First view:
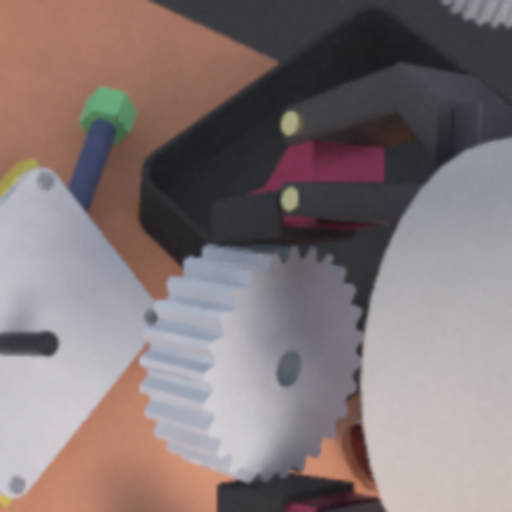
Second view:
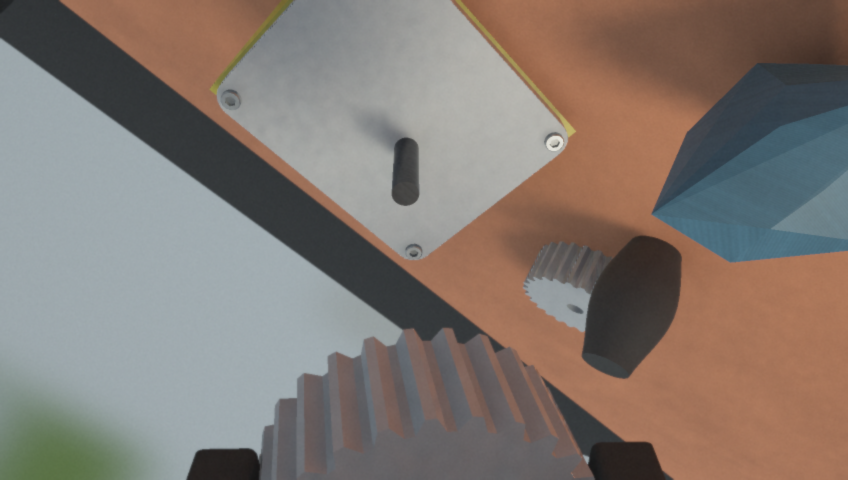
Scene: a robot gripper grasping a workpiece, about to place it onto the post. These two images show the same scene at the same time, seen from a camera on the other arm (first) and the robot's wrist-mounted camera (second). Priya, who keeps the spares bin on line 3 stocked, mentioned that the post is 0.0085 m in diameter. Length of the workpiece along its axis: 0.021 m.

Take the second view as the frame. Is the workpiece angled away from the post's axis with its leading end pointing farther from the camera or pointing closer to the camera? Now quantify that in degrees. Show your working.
If it were straight, the workpiece would be seen about 54° from end-on
It's seen about 48° from end-on
Its back end leans 54 - 48 = 6° closer to the camera, so its leading end points farther from the camera
Answer: Farther, 6 degrees
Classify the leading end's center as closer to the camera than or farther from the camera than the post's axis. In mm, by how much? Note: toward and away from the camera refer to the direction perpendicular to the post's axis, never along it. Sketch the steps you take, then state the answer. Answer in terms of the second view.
The second view: leading end at (412, 448), post at (405, 194)
The first view: leading end at (223, 354), post at (48, 343)
Let g be the gap along the axis, d the offset away from the second view's camera, and s the offset to the right in the second view
s ≈ 2.4 mm
In the second view it looks 47.7 mm out along the axis: 0.51 g + 0.86 d - 0.01 s = 47.7
In the first view it looks 43.3 mm out along the axis: 0.51 g - 0.86 d + 0.01 s = 43.3
Solving: g = 89.2 mm, d = 2.6 mm
Answer: Farther, 2.6 mm
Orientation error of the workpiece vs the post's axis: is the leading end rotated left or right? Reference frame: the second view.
Left
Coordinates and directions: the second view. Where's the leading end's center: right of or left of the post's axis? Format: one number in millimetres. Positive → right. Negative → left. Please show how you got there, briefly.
Leading end at (412, 448), post at (405, 194)
Gap along the axis ≈ 88.9 mm
Pushed straight on, it lands at (413, 200)
Its miss has a component of 7.9 px right
Scale that way ≈ 3.28 px/mm
Offset = 7.9 / 3.28 = 2.4 mm
Answer: 2.4
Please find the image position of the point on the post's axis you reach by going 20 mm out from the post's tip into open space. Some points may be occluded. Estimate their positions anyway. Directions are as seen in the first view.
(81, 344)
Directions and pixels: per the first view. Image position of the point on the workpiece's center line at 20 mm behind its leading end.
(286, 368)
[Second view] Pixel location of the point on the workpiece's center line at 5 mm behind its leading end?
(416, 469)
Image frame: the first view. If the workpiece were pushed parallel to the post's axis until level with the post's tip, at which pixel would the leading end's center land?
(41, 351)
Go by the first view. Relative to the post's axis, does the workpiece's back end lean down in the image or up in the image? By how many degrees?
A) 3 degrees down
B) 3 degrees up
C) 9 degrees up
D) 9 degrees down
D
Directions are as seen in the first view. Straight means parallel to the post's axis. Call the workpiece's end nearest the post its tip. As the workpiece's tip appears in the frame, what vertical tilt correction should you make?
Tip tilted down
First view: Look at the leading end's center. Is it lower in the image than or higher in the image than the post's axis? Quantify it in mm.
Lower, 2.5 mm
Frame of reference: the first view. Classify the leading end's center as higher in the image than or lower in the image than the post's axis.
Lower
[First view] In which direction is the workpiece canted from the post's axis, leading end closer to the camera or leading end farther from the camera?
Closer
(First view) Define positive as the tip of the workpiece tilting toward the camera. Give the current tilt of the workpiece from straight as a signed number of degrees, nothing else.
7
